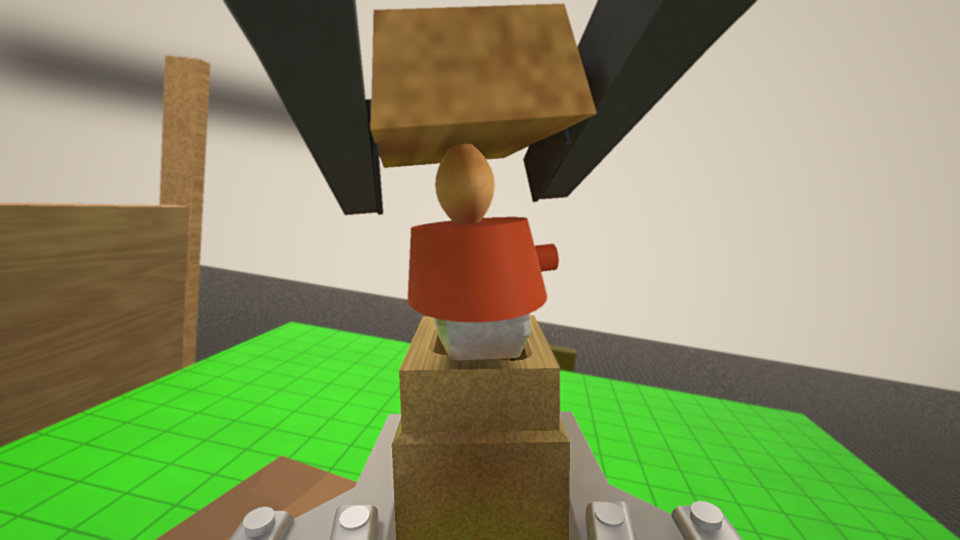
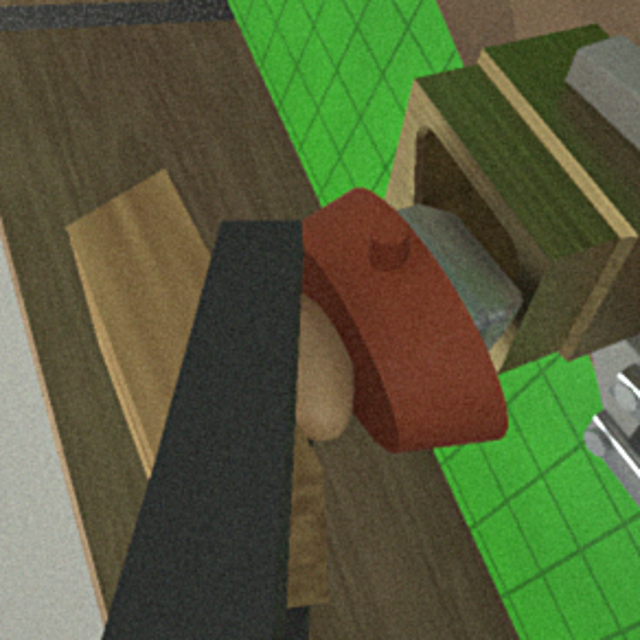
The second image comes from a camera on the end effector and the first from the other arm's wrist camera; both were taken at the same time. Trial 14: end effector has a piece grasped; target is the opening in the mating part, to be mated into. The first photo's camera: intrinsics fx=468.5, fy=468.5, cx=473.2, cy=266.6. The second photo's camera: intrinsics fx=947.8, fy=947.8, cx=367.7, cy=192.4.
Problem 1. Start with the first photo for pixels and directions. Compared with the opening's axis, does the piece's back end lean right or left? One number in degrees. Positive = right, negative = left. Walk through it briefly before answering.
Tip at (478, 345)
30 mm back along its center line: (462, 180)
If it were straight, that would be at (475, 179)
The difference has a component of 13.0 px left
At about 5.74 px/mm, that's 13.0 / 5.74 = 2.3 mm
Its back end leans asin(2.3 / 30) = 4° that way, so its tip points right
Answer: -4

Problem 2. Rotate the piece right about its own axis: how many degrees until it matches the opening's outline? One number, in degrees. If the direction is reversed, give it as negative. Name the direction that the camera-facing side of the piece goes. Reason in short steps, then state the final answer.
Across its tip, its midline runs from (447, 350) to (509, 341)
Matched to the opening, that would run from (447, 348) to (510, 342)
So it's rolled about 10° right
Answer: -10

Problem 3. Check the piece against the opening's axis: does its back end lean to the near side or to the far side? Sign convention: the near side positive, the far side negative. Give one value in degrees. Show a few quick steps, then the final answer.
If it were straight, the piece would be seen about 72° from end-on
It's seen about 73° from end-on
Its back end leans 73 - 72 = 1° to the far side, so its tip points to the near side
Answer: -1

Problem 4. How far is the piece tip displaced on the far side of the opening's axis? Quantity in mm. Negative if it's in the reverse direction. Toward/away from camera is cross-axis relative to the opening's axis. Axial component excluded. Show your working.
The first photo: tip at (478, 345), opening at (478, 337)
The second photo: tip at (481, 280), opening at (455, 226)
Let g be the gap along the axis, d the offset away from the first photo's camera, and s the offset to the right in the first photo
s ≈ -0.1 mm
In the first photo it looks -1.5 mm out along the axis: 0.96 g + 0.29 d = -1.5
In the second photo it looks 8.1 mm across the axis (down is positive): -0.83 d - 0.55 s = 8.1
Solving: g = 1.4 mm, d = -9.7 mm
Answer: -9.7
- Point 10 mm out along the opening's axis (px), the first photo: (478, 289)
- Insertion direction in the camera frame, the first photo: [0.02, 0.99, 0.15]
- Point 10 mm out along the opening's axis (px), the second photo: (395, 245)
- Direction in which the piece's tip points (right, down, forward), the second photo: [0.90, -0.29, 0.34]
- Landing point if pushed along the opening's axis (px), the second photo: (489, 277)
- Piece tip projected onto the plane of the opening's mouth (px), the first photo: (478, 353)
